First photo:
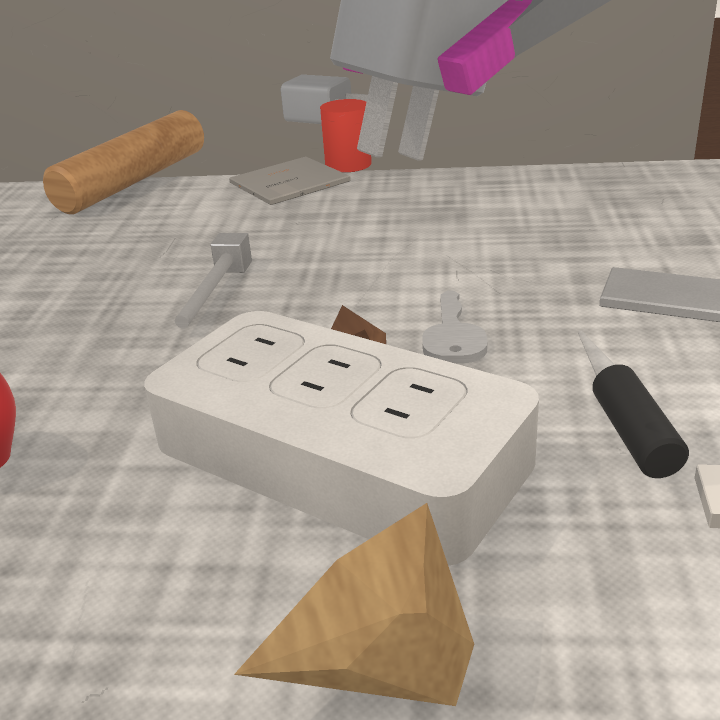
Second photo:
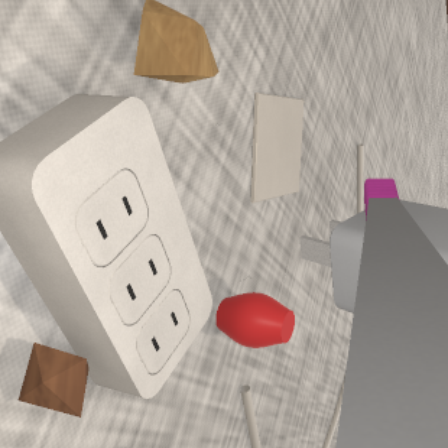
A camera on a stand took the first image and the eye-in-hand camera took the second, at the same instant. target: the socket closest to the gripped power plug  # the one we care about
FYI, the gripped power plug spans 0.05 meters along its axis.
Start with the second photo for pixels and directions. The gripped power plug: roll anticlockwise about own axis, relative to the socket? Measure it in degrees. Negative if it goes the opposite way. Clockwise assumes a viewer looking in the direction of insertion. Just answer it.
-15
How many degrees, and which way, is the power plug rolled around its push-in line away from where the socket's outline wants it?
15° clockwise.
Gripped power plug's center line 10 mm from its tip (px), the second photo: (345, 245)
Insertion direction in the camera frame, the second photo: [-0.94, -0.13, 0.32]
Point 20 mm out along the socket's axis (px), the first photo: (406, 333)
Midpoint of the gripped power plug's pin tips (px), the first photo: (390, 155)
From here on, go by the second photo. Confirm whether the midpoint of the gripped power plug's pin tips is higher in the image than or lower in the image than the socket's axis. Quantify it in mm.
Higher, 2.6 mm
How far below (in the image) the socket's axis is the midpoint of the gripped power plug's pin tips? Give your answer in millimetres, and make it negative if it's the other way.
-2.6
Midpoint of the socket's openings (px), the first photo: (409, 400)
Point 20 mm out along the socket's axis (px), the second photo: (168, 225)
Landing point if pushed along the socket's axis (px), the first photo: (401, 408)
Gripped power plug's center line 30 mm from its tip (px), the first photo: (422, 8)
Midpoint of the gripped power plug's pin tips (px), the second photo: (316, 238)
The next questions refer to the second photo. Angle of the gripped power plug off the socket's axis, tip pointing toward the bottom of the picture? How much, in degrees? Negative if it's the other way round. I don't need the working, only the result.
-6
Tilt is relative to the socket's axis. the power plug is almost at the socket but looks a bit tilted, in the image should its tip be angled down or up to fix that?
its tip should be angled down.
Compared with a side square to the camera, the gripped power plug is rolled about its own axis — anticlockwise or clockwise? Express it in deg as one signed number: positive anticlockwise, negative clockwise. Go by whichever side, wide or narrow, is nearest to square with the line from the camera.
31
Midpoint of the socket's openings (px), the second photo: (115, 217)
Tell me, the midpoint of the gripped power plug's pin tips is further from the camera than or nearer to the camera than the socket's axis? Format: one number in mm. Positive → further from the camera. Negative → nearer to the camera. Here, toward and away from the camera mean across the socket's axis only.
2.9
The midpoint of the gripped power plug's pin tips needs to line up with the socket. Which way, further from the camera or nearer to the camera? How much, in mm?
Nearer, 2.9 mm
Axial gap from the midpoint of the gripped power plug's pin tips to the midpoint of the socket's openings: 66.3 mm
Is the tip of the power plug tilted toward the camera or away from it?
away
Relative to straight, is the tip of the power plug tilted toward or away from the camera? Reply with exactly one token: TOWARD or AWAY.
AWAY
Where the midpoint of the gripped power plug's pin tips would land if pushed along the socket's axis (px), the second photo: (122, 210)
